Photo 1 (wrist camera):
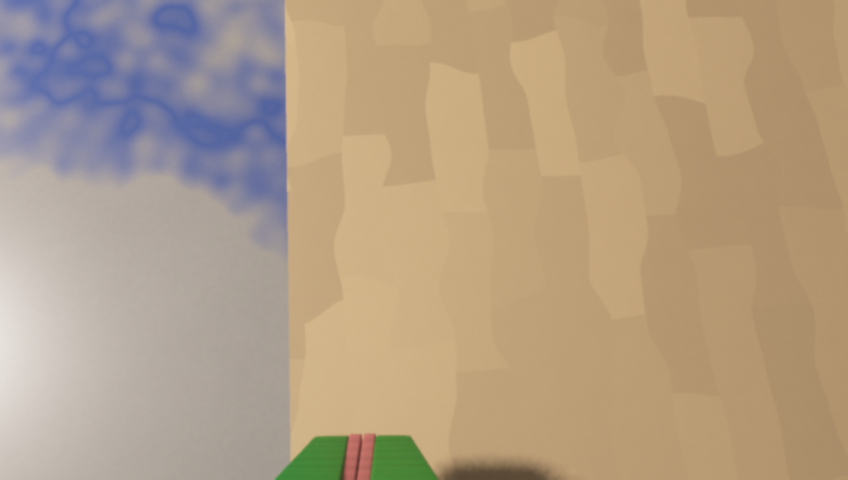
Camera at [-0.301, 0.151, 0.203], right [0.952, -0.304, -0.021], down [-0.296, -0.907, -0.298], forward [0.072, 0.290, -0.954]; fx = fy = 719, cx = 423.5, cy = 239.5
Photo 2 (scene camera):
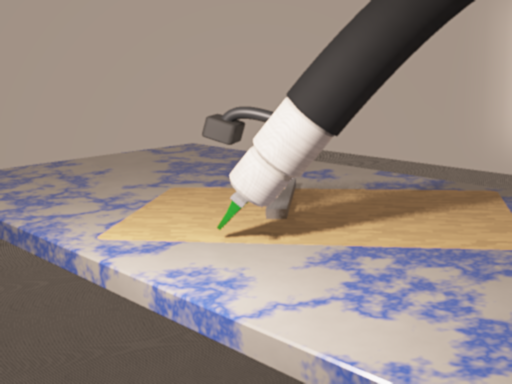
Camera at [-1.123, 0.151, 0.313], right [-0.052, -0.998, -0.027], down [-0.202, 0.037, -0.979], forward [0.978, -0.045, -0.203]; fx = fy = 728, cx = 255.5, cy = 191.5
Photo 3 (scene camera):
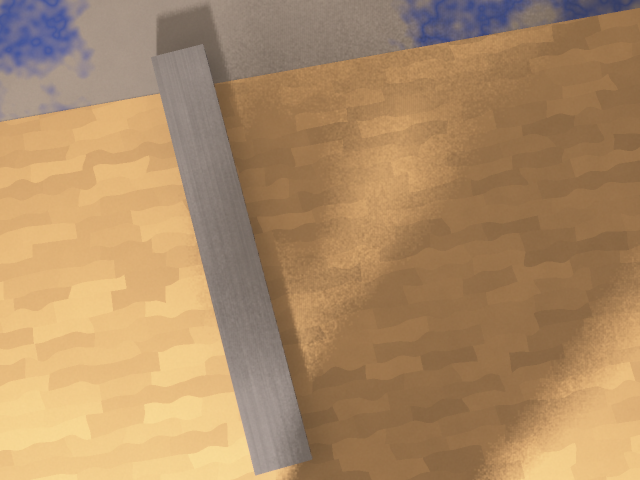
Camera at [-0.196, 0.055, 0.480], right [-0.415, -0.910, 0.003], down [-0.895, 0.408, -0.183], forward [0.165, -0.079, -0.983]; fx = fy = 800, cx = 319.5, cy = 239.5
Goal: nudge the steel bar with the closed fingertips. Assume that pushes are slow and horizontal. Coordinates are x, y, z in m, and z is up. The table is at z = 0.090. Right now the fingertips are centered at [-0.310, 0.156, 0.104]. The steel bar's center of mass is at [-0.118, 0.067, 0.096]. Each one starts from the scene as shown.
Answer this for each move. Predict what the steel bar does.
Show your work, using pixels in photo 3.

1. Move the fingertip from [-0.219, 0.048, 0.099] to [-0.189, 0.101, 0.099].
Center of mass: [229, 251]
Path: [353, 428] to [222, 415]
Looking along the push, its line passes 0.078 m left of the center of mass.
Pushing on the left turns it clockwise.
Answer: It slides, and turns clockwise by about 15° (seen from above).

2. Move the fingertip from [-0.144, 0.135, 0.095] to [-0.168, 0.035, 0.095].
Center of mass: [229, 251]
Path: [120, 358] to [332, 317]
Looking along the push, its line passes 0.041 m right of the center of mass.
Pushing on the right turns it counterclockwise.
Answer: It slides, and turns counterclockwise by about 35° (seen from above).

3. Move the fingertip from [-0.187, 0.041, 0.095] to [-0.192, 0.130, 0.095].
Center of mass: [229, 251]
Path: [337, 359] to [169, 448]
Looking along the push, its line passes 0.070 m left of the center of mass.
Pushing on the left turns it clockwise.
Answer: It slides, and turns clockwise by about 30° (seen from above).

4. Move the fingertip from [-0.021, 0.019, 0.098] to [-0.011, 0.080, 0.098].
Center of mass: [229, 251]
Path: [239, 41] to [121, 71]
Looking along the push, its line passes 0.103 m right of the center of mass.
Pushing on the right turns it counterclockwise.
Answer: It slides, and turns counterclockwise by about 20° (seen from above).

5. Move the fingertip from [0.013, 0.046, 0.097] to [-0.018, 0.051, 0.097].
Center of mass: [229, 251]
Path: [166, 5] to [180, 61]
The line of the push goes through the center of mass.
That leaves almost no lever to turn it.
Answer: It slides along with almost no turn.
